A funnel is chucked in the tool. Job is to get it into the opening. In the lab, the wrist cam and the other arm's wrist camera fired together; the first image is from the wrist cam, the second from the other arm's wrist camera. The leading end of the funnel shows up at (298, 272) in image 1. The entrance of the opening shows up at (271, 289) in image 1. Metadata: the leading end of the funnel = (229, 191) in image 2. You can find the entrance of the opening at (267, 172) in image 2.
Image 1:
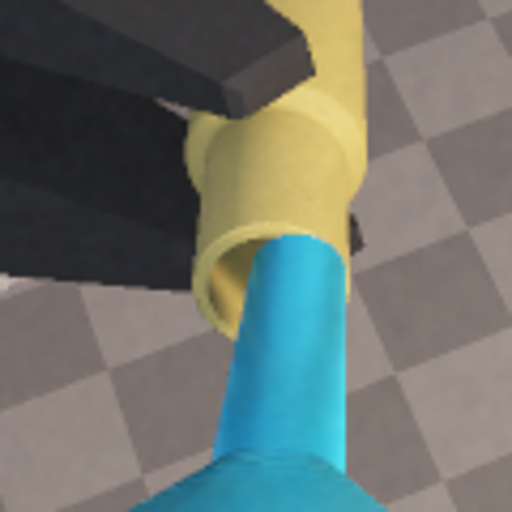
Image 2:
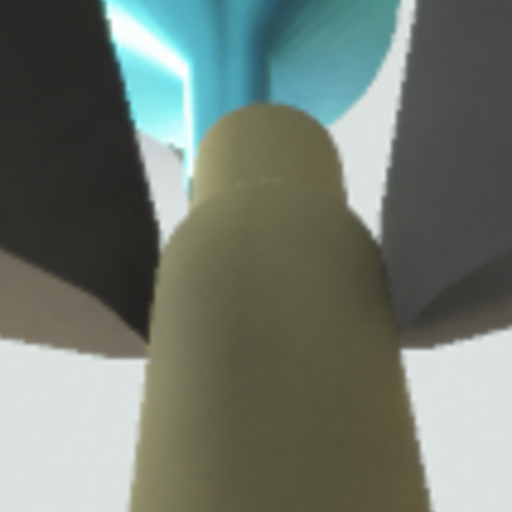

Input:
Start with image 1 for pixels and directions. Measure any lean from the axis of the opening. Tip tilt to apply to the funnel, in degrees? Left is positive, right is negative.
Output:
+3°
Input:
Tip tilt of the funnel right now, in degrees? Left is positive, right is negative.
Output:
-3°
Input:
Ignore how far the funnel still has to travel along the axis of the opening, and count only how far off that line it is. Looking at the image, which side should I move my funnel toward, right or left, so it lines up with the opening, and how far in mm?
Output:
Left, 3.2 mm
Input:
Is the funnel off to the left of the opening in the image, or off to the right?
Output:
It's off to the right.
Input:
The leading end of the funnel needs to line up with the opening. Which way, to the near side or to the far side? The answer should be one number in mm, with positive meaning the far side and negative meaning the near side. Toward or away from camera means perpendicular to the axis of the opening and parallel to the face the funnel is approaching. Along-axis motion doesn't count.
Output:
6.3
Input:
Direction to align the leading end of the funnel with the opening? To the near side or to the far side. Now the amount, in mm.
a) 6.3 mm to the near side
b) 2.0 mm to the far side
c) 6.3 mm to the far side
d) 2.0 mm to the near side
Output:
c
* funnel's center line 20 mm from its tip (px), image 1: (287, 379)
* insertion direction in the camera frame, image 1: [-0.12, -0.58, 0.81]
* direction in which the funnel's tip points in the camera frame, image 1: [-0.07, -0.58, 0.81]
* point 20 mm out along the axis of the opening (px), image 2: (265, 116)
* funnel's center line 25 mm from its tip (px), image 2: (230, 115)
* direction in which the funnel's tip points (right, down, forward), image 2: [0.02, 0.58, -0.82]
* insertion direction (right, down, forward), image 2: [0.01, 0.53, -0.84]
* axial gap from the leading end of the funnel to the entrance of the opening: 5.1 mm
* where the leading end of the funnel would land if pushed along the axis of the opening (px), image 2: (228, 207)
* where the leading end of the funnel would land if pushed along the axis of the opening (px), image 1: (299, 248)
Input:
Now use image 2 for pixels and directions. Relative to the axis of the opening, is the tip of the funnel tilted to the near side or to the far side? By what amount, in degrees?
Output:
3 degrees to the far side
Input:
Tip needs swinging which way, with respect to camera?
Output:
Toward the camera.
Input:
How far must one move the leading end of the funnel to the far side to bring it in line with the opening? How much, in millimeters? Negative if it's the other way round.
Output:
-5.0
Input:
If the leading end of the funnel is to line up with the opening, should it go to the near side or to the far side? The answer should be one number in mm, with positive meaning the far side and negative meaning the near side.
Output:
-5.0
